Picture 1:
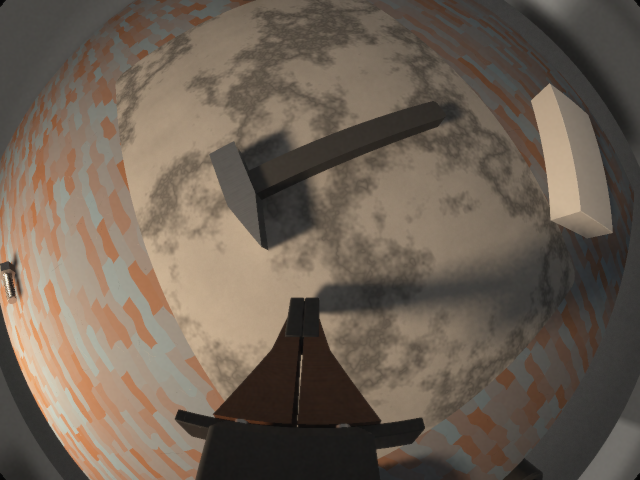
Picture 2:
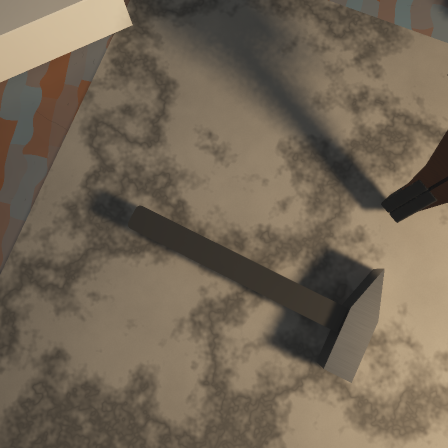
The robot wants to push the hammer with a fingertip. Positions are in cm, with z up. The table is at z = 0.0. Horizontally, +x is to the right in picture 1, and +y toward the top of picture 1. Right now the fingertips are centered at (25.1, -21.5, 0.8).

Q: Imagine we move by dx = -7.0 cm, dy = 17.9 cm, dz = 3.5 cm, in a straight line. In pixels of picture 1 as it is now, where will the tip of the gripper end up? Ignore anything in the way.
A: (217, 62)

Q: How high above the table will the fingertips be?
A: 4.2 cm

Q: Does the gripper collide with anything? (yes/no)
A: yes
